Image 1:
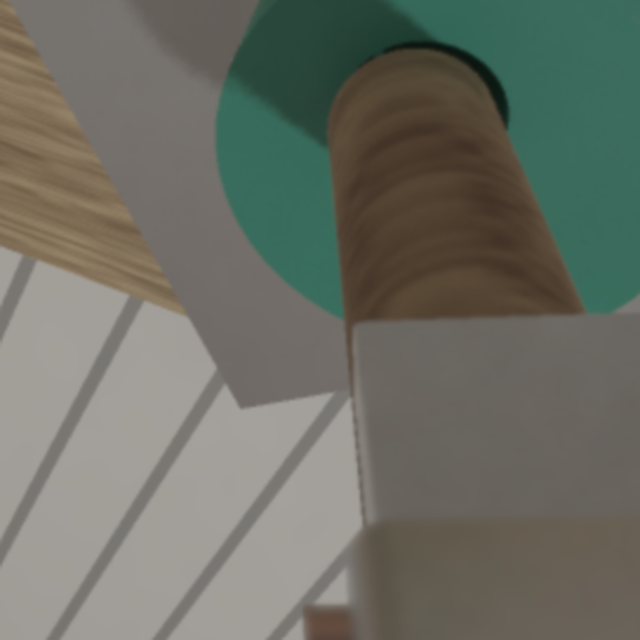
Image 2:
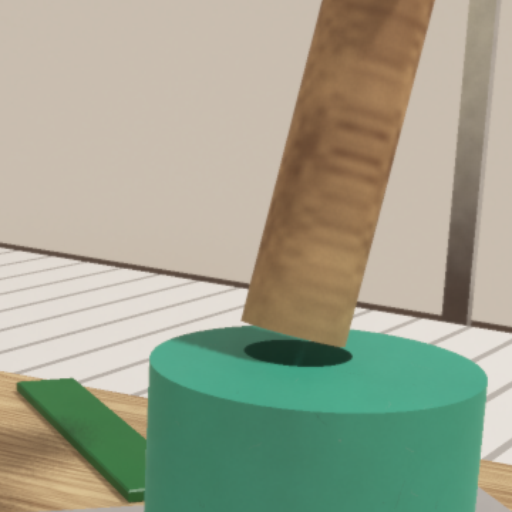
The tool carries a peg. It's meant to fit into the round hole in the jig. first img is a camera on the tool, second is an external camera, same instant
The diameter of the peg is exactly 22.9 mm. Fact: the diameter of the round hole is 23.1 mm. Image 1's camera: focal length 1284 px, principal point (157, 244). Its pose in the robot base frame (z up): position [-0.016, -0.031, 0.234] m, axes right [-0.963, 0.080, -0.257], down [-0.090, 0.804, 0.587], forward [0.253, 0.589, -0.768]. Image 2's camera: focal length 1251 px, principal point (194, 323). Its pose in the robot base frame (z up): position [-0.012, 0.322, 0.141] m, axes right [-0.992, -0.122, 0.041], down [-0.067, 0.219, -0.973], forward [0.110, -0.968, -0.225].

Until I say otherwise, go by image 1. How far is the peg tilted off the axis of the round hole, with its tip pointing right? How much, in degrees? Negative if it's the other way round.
-9

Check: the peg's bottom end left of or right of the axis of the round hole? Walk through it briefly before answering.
Tip at (411, 129), round hole at (423, 114)
Gap along the axis ≈ 4.1 mm
Pushed straight in, it lands at (414, 113)
Its miss has a component of 9.7 px left
Scale that way ≈ 7.26 px/mm
Offset = 9.7 / 7.26 = 1.3 mm
Answer: Left

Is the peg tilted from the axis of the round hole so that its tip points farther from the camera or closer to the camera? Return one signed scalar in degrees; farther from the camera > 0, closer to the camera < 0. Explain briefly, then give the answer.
If it were straight, the peg would be seen about 32° from end-on
It's seen about 21° from end-on
Its rear end leans 32 - 21 = 11° closer to the camera, so its tip points farther from the camera
Answer: +11

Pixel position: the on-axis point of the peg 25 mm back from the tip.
(429, 202)

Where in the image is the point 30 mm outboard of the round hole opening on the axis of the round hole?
(399, 240)

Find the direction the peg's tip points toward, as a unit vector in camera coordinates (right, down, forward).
[0.09, -0.43, 0.90]

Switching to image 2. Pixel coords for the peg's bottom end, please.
(292, 333)

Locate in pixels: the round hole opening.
(298, 352)

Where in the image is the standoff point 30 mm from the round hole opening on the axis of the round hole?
(306, 212)

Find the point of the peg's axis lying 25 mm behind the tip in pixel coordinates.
(322, 219)

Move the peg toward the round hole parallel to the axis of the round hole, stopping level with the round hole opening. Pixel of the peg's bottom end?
(291, 352)
